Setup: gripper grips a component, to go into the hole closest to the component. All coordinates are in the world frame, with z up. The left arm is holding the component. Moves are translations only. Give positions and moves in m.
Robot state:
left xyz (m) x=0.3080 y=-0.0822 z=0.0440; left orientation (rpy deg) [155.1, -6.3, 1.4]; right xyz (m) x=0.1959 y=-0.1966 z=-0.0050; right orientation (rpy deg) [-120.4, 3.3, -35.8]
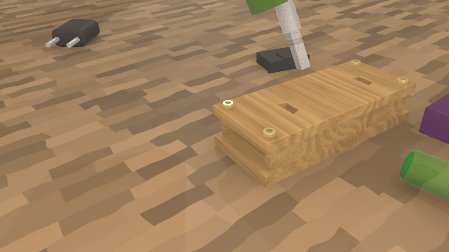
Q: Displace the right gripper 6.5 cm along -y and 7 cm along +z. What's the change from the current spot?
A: x=0.0000 y=-0.0650 z=0.0700
